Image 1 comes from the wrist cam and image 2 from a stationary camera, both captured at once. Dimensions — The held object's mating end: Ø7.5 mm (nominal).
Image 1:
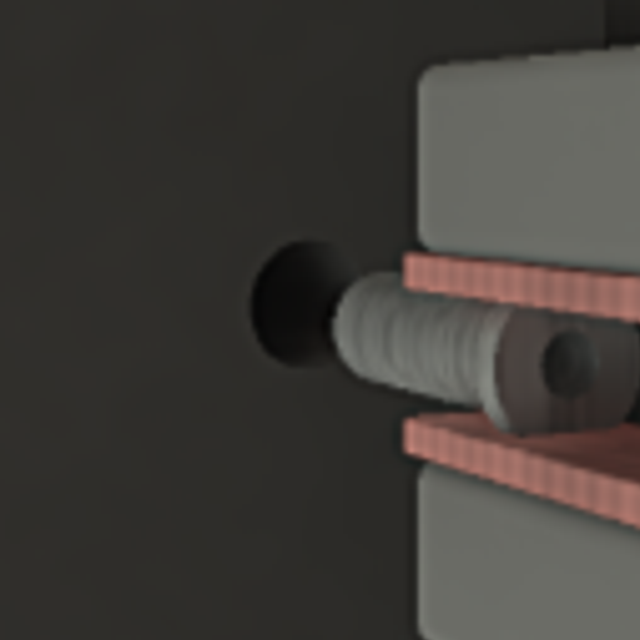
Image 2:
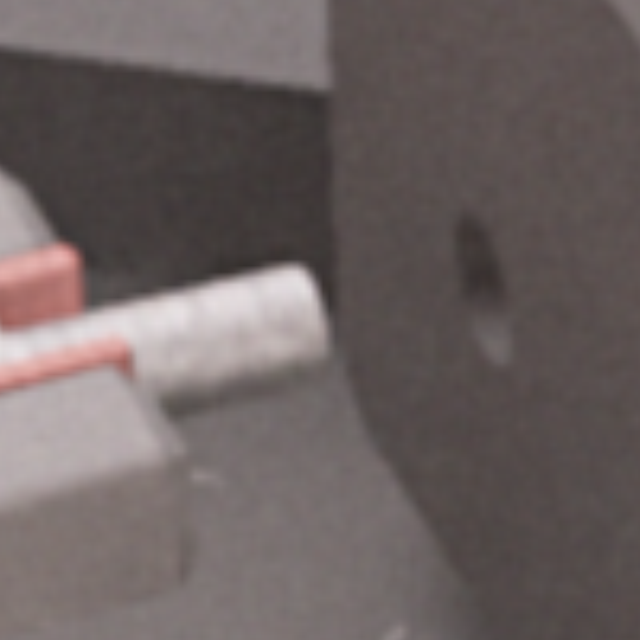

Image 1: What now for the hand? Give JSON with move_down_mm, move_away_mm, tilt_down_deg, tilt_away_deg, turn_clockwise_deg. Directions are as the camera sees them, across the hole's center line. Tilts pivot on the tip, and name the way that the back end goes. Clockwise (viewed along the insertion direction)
{"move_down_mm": -0.5, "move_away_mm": -0.3, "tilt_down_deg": 0, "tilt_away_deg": 0, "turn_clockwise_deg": 0}
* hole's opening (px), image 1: (309, 304)
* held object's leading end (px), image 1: (383, 326)
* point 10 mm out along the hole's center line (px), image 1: (371, 316)
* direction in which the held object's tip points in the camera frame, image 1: [-0.42, 0.00, 0.91]
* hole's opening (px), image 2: (483, 287)
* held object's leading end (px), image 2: (307, 326)
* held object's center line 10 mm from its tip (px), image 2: (156, 362)
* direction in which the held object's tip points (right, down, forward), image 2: [0.91, -0.25, 0.33]
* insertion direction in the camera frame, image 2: [0.91, -0.25, 0.33]
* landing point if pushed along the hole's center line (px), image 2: (480, 285)
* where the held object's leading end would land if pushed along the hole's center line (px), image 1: (311, 311)
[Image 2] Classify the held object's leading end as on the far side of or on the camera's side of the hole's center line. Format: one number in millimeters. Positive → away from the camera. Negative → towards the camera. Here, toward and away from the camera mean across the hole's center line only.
0.5
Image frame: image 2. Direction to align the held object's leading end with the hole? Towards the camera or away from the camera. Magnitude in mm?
towards, 0.5 mm
